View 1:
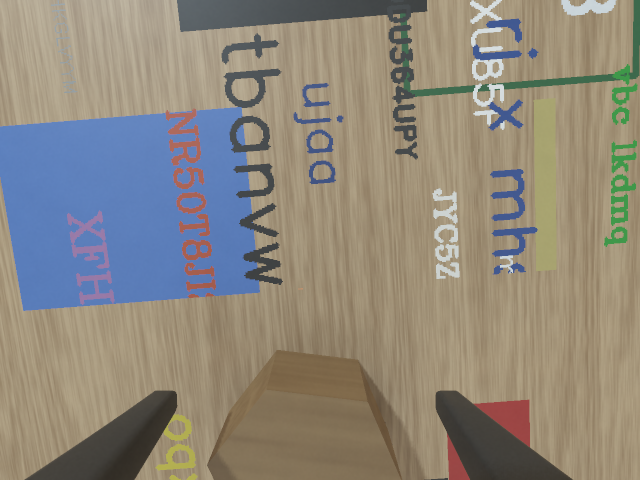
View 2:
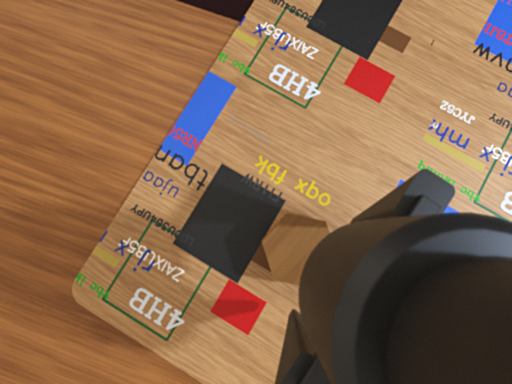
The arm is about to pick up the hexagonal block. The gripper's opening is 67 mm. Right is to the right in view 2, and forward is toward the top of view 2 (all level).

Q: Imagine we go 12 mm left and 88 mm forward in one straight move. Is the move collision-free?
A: No
